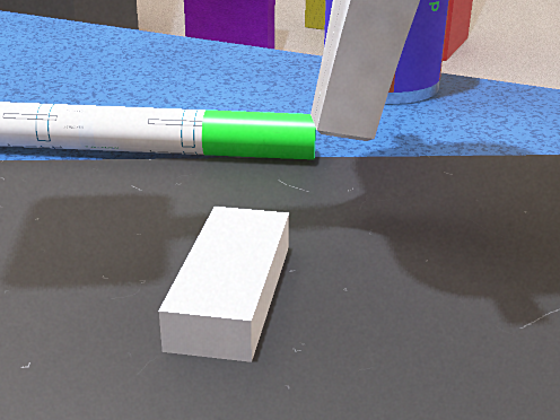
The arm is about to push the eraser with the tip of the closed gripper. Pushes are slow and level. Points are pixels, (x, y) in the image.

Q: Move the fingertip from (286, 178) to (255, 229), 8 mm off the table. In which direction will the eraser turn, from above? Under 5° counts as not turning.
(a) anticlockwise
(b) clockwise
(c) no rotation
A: c
